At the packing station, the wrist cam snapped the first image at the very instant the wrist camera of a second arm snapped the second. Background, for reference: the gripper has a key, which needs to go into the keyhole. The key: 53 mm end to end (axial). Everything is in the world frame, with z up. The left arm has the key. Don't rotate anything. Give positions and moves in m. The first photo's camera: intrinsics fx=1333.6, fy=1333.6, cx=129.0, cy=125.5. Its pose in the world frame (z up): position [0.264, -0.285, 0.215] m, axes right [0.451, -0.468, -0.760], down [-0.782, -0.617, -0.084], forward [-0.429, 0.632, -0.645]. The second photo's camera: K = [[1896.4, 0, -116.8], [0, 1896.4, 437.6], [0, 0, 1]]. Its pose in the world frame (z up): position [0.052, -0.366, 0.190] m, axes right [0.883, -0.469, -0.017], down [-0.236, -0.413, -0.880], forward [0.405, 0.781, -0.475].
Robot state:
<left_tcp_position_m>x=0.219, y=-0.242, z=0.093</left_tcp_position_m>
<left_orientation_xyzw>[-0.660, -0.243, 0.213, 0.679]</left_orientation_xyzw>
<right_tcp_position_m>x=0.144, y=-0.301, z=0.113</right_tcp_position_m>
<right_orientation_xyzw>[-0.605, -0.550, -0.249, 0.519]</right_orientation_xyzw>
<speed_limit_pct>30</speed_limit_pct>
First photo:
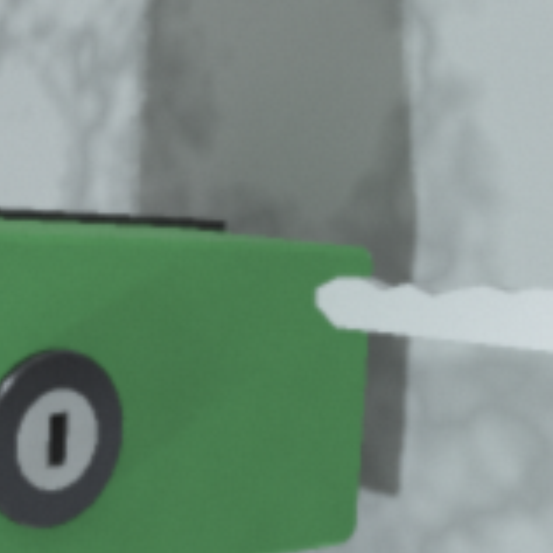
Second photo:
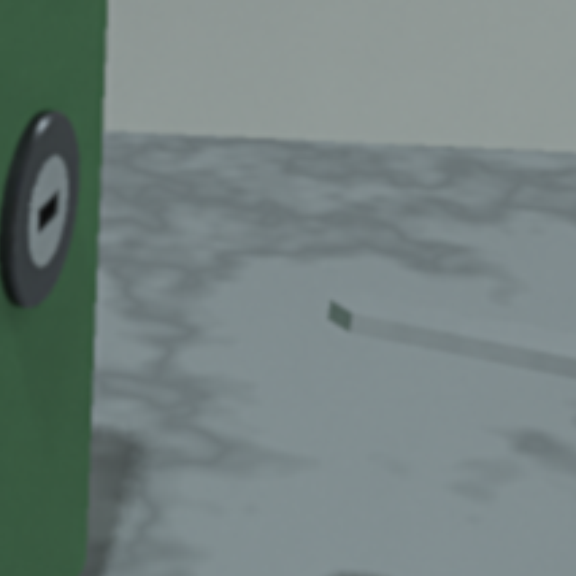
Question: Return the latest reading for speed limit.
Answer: 30%
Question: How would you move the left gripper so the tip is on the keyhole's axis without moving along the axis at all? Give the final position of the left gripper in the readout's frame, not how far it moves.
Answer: x=0.203, y=-0.255, z=0.108
